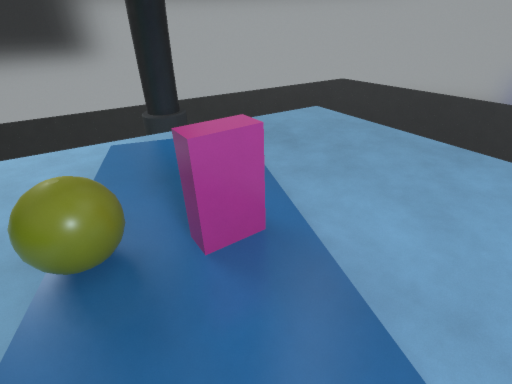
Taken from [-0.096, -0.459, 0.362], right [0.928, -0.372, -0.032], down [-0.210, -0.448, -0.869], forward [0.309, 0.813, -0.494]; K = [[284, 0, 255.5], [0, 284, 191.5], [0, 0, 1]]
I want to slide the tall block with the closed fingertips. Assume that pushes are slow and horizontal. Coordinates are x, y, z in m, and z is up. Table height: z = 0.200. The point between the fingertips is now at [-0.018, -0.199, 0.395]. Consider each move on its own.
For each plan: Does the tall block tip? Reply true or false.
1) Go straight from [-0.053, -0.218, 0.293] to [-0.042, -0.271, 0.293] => true
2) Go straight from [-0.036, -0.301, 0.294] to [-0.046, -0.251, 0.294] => true
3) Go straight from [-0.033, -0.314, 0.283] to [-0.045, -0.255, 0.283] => true
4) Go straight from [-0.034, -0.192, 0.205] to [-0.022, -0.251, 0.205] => false
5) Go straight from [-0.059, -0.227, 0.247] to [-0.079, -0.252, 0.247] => false
